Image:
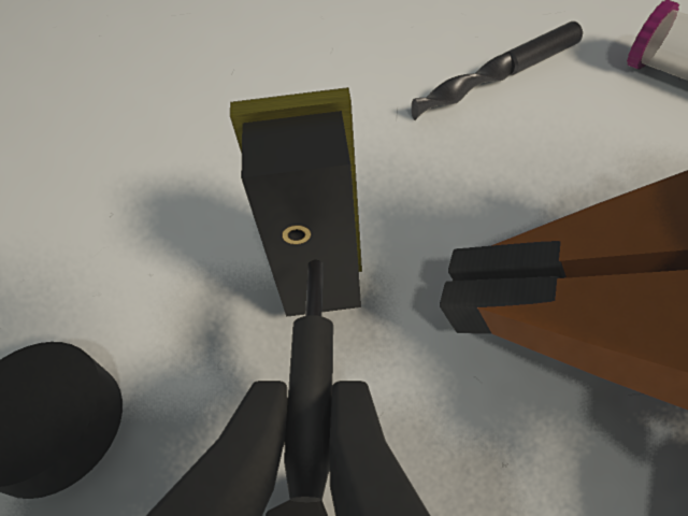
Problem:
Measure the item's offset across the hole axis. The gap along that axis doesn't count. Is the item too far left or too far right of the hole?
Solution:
right
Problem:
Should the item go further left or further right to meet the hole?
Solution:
left
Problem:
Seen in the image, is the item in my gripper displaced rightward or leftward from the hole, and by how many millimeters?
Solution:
Rightward, 4.4 mm
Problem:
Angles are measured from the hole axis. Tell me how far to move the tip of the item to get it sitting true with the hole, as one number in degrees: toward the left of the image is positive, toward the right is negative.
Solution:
6°
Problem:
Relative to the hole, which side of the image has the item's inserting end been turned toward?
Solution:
Right
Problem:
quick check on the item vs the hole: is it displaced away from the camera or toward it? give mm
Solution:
away from the camera, 3.4 mm
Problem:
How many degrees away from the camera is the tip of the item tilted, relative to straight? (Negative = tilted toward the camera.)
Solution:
-2°
